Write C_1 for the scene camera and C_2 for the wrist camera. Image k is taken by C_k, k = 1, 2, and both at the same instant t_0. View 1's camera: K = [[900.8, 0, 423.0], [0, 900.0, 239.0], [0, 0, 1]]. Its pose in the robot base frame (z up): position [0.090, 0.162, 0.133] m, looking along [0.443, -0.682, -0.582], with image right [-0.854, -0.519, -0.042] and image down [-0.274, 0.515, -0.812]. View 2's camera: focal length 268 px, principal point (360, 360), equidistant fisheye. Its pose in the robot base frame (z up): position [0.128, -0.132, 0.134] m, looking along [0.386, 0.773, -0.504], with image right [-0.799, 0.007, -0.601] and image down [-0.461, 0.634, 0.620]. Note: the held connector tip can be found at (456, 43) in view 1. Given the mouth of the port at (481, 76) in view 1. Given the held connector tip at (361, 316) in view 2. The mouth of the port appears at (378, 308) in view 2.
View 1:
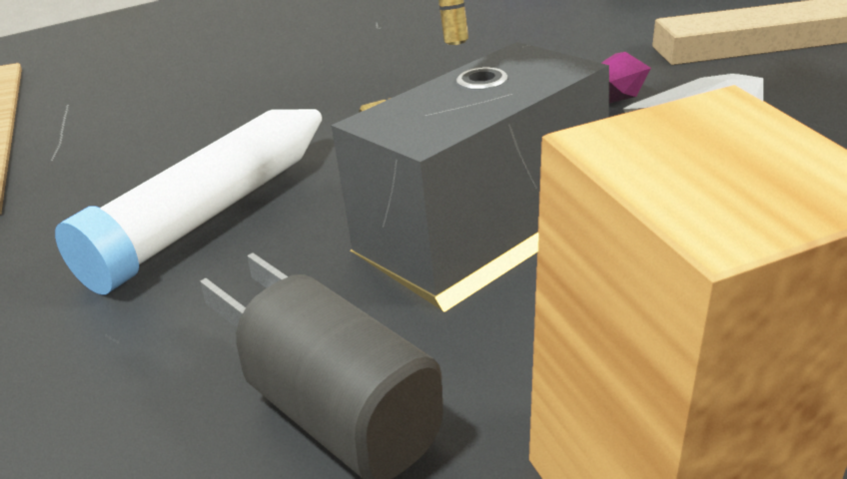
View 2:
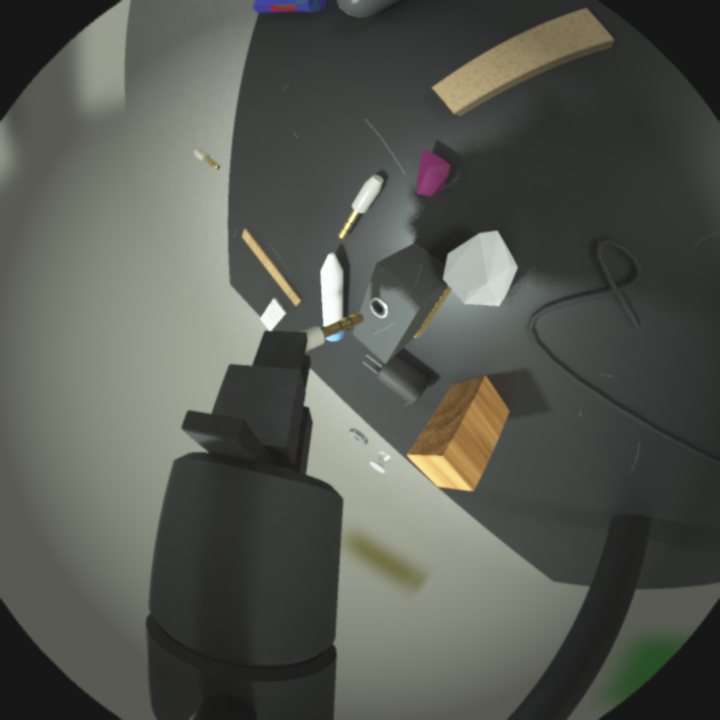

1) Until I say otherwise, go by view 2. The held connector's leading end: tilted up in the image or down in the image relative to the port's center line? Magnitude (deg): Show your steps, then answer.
Leading end at (361, 316)
30 mm back along its center line: (318, 334)
If it were straight, that would be at (324, 344)
The difference has a component of 10.5 px up in the image
At about 1.87 px/mm, that's 10.5 / 1.87 = 5.6 mm
Its tail end leans asin(5.6 / 30) = 11° that way, so its leading end points down in the image
Final answer: down, 11 deg
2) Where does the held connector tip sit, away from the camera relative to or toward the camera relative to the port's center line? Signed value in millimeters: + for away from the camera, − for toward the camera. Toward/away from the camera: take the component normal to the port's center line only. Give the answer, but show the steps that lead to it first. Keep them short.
View 2: leading end at (361, 316), port at (378, 308)
View 1: leading end at (456, 43), port at (481, 76)
Let g be the gap along the axis, d the offset away from view 2's camera, and s the offset downward in view 2
s ≈ -1.9 mm
In view 2 it looks 11.1 mm out along the axis: 0.78 g + 0.63 d = 11.1
In view 1 it looks -5.9 mm across the axis (right is positive): -0.92 d + 0.39 s = -5.9
Solving: g = 9.7 mm, d = 5.6 mm
Final answer: 5.6
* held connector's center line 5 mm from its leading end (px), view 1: (454, 23)
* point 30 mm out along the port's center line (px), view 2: (343, 334)
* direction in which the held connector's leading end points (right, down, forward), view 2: [0.75, -0.40, 0.52]
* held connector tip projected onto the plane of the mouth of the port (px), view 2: (371, 309)
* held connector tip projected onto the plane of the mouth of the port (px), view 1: (459, 78)
